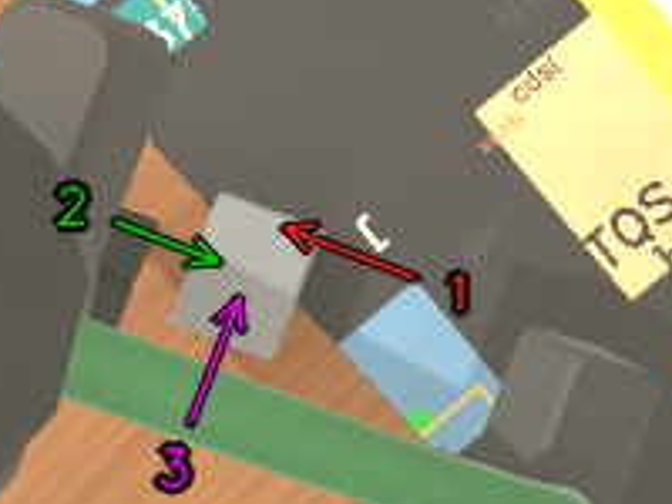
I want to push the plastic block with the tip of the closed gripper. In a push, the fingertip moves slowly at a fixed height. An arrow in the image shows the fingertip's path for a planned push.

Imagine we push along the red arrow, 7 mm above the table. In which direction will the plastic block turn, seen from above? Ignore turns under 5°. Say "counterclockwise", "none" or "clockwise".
counterclockwise

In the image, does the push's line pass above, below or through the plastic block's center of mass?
Above it

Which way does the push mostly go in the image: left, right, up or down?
left

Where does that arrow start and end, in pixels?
From (415, 278) to (286, 228)
